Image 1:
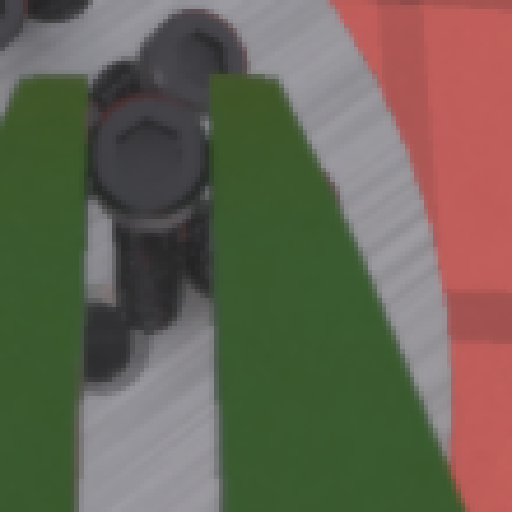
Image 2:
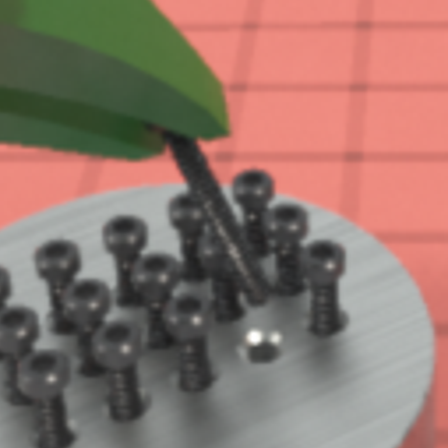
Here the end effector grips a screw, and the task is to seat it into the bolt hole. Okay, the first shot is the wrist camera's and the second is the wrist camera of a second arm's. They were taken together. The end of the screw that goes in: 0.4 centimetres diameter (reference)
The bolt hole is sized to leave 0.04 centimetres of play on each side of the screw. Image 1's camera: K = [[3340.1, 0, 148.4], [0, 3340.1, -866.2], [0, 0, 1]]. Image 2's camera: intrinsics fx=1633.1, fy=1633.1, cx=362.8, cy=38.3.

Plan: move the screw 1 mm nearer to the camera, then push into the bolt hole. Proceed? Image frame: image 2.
Not yet. Tilt the screw's tail end 19 degrees to the right and 4 degrees nearer to the camera, pivoting on its leading end. Then make that move, and push it straight in.
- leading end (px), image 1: [148, 300]
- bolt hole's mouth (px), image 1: [100, 338]
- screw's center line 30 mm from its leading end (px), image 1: [148, 167]
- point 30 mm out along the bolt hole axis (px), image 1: [282, 224]
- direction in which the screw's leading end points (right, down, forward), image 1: [0.00, 0.52, 0.85]
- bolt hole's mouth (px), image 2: [262, 347]
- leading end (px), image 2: [261, 298]
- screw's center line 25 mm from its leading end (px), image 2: [184, 148]
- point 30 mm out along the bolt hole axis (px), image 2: [247, 162]
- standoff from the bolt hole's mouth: 8 mm
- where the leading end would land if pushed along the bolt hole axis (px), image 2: [265, 344]
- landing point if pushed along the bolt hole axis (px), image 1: [105, 328]

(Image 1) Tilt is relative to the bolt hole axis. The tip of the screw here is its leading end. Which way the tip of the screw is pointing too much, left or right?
It points too much to the right.

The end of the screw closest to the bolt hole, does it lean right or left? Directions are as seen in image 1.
It leans right.

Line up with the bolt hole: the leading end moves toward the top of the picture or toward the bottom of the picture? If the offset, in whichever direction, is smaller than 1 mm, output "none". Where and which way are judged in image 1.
none

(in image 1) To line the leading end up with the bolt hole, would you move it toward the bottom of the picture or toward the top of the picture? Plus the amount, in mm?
down, 1 mm
